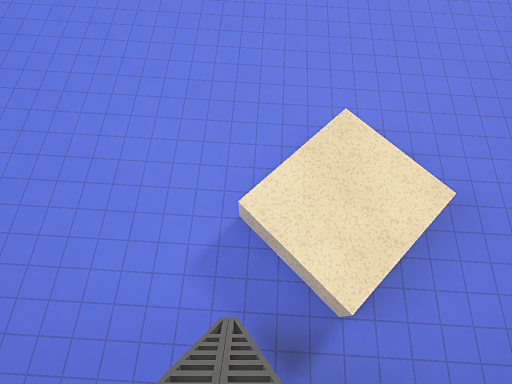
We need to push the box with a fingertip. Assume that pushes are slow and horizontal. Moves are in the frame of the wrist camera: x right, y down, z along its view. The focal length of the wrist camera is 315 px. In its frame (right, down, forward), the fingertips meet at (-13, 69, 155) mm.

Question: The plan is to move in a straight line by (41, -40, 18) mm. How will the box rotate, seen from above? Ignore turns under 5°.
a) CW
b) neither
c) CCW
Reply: b

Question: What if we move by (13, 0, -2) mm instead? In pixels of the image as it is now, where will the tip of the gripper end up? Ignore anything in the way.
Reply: (255, 334)

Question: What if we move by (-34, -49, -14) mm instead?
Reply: (150, 237)

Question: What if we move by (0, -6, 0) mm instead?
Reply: (228, 320)
